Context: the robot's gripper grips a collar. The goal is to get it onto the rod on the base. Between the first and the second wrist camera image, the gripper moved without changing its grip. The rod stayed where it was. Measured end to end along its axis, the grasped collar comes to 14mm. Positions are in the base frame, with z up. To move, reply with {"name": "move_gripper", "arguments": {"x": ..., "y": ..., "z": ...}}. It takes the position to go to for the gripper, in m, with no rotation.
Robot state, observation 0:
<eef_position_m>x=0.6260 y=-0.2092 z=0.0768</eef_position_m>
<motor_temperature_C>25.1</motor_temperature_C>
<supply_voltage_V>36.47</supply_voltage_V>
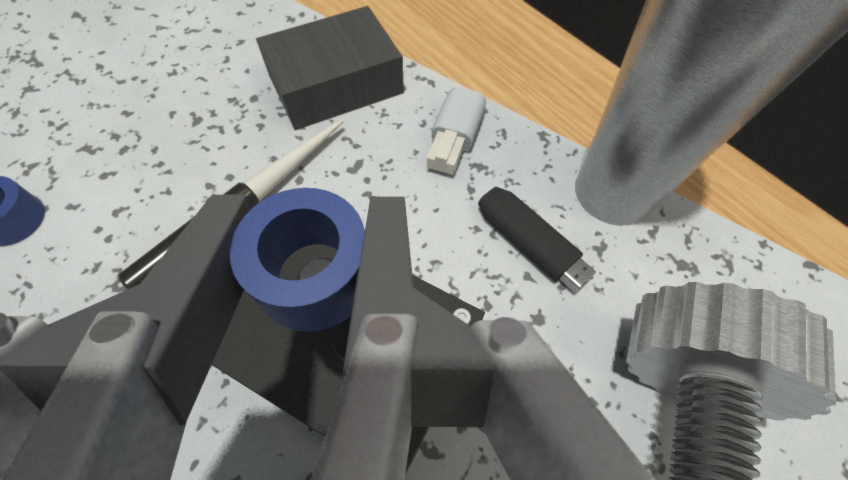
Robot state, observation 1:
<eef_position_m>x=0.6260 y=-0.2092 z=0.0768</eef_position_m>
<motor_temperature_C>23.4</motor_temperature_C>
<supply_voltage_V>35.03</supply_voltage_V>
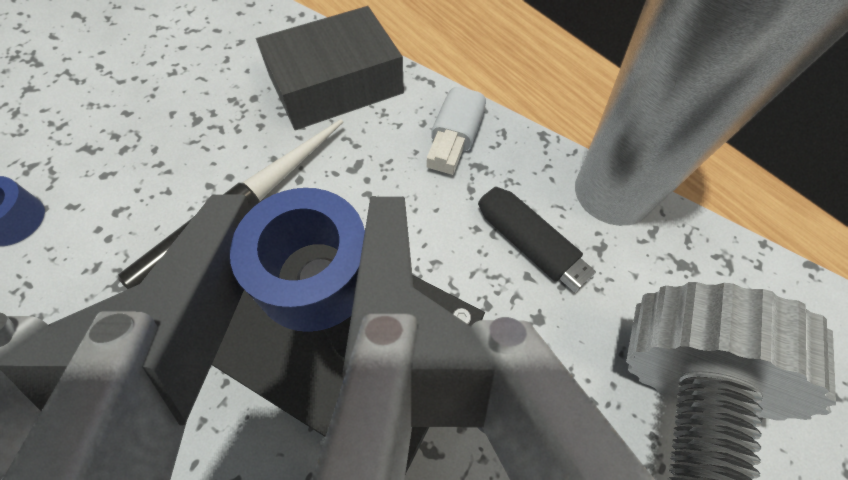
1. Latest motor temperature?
23.4 C
